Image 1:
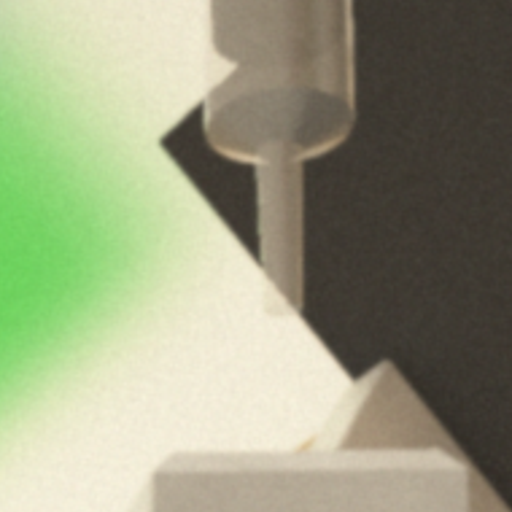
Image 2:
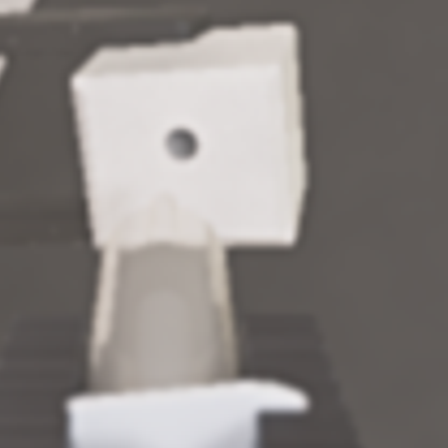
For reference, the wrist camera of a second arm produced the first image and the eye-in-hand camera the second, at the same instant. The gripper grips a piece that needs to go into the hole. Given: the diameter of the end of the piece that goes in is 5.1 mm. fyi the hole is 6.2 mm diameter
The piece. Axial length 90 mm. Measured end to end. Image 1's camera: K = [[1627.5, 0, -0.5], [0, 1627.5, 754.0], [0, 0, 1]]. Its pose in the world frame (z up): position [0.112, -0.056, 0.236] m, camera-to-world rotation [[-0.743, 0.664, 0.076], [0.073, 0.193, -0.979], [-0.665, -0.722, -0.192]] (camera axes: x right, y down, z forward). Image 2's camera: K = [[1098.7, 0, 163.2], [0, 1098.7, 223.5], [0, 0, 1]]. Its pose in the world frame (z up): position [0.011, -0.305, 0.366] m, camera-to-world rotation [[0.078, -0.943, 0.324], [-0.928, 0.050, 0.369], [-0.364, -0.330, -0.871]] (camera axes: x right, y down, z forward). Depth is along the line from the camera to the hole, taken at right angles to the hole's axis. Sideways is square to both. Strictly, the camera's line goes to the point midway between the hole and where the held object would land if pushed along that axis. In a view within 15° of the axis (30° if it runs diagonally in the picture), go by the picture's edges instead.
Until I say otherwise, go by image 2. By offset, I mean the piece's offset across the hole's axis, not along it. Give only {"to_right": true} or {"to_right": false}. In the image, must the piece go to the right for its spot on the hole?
{"to_right": false}
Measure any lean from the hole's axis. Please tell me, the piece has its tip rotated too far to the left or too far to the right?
Too far to the left.
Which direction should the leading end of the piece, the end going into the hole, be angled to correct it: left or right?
right
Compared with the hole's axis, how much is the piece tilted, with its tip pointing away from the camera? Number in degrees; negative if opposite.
5
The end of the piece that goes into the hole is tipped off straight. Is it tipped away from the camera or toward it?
away
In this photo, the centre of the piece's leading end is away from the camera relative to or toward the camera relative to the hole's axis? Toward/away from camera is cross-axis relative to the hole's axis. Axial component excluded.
Away
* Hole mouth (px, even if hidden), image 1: (246, 471)
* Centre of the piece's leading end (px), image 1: (283, 310)
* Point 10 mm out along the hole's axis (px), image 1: (246, 381)
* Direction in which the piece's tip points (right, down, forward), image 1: [0.00, 0.99, -0.14]
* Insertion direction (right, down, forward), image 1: [0.01, 1.00, 0.04]
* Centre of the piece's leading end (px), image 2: (163, 204)
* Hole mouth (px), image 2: (181, 144)
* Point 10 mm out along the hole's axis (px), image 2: (171, 163)
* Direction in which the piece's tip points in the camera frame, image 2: [0.00, -0.37, 0.93]
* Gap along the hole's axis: 17.8 mm
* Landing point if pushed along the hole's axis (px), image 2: (181, 167)
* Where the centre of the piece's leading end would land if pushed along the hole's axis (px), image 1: (283, 470)
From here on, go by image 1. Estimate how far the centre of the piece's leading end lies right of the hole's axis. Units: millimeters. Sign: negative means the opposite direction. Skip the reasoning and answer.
4.1
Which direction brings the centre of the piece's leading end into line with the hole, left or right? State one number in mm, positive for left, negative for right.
4.1
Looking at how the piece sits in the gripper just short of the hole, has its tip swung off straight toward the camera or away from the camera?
Its tip has swung 10° toward the camera.
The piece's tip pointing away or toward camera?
toward
